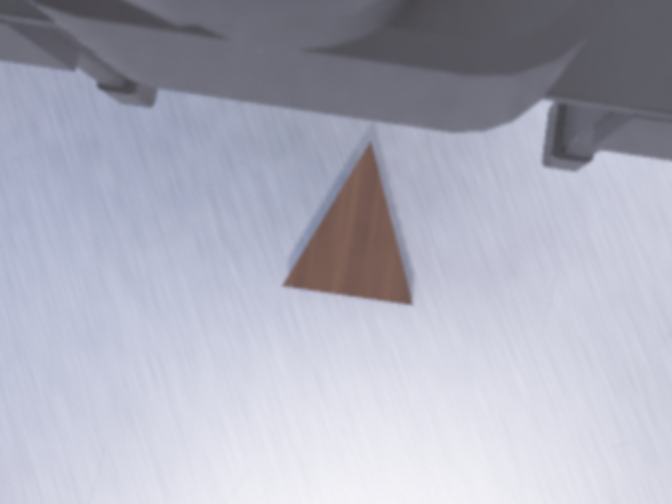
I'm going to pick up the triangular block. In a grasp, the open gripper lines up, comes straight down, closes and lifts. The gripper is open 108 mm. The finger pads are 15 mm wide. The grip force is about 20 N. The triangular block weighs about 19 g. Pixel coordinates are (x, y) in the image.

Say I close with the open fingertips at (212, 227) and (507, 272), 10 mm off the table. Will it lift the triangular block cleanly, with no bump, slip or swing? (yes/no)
yes
